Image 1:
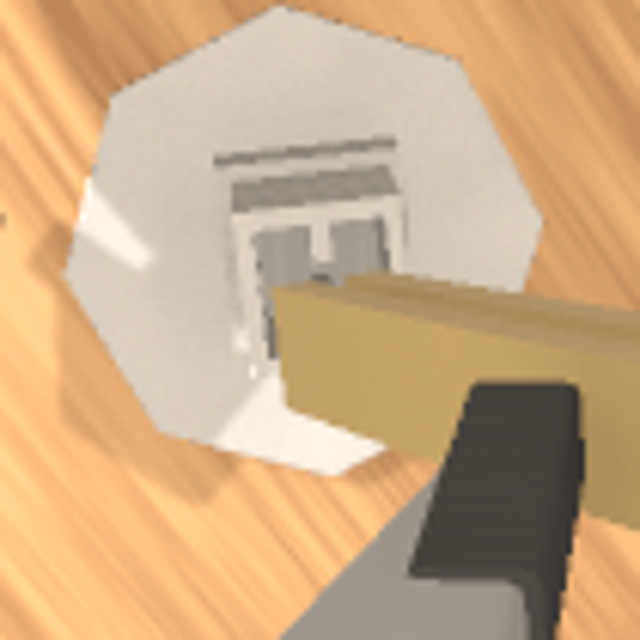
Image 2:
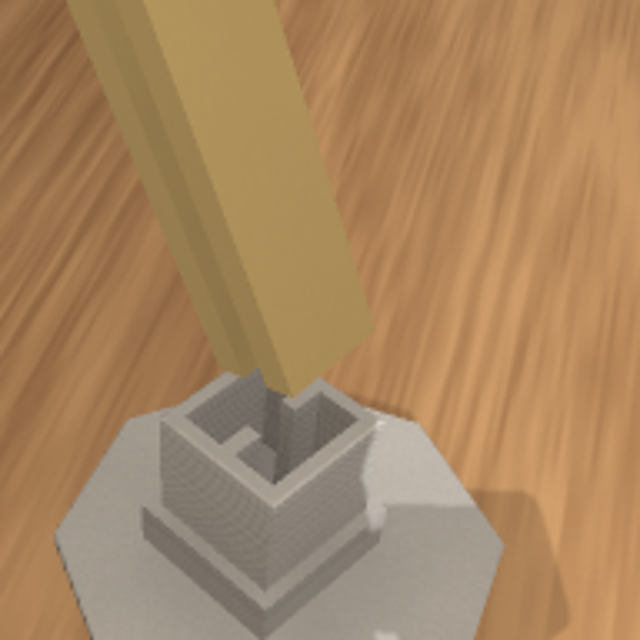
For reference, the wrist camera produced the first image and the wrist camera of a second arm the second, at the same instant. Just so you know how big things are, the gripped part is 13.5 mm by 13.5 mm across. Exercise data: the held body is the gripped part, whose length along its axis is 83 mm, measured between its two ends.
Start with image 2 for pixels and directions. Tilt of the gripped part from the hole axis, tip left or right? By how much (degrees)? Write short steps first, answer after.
Tip at (295, 350)
30 mm back along its center line: (212, 121)
If it were straight, that would be at (319, 132)
The difference has a component of 109.5 px left
At about 9.96 px/mm, that's 109.5 / 9.96 = 11.0 mm
Its tail end leans asin(11.0 / 30) = 22° that way, so its tip points right
Answer: 22° right
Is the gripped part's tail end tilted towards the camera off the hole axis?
no
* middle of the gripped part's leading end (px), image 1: (333, 338)
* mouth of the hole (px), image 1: (326, 288)
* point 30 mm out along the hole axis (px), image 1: (345, 367)
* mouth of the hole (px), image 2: (271, 417)
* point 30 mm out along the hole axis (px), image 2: (288, 225)
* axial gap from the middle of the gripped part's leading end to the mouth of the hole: 9.9 mm
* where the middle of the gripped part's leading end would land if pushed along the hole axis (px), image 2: (289, 405)
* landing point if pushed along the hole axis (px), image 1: (327, 314)
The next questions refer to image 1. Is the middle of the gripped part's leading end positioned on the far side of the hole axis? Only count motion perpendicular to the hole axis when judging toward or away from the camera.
yes
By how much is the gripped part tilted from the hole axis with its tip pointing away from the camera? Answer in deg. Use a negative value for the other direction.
5
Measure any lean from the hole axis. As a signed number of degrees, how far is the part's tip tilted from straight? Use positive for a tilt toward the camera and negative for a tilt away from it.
-5°
